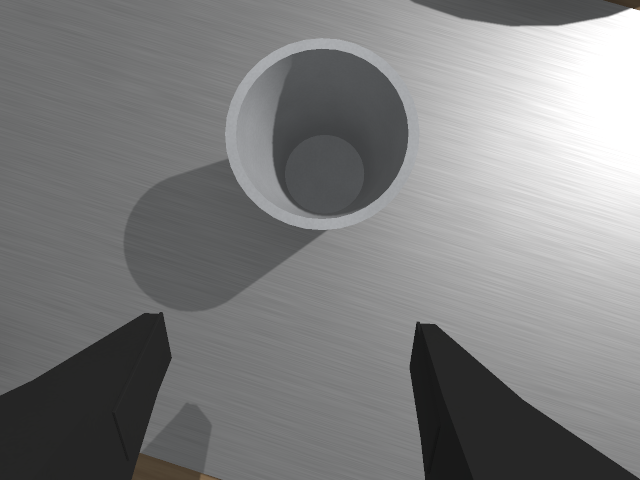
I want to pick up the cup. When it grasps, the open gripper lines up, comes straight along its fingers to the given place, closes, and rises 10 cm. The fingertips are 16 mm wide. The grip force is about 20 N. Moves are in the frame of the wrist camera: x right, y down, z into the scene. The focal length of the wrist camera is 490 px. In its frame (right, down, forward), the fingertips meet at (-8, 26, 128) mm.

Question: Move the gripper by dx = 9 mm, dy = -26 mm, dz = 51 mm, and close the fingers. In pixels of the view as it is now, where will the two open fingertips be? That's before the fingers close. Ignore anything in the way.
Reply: (235, 237) and (410, 243)

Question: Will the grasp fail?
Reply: Yes.

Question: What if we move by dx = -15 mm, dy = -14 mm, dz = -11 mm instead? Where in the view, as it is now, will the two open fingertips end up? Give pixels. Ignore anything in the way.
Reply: (88, 286) and (357, 295)

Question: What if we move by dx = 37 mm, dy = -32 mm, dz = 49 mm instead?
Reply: (311, 221) and (489, 226)

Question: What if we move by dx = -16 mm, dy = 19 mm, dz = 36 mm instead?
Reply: (153, 371) and (344, 379)
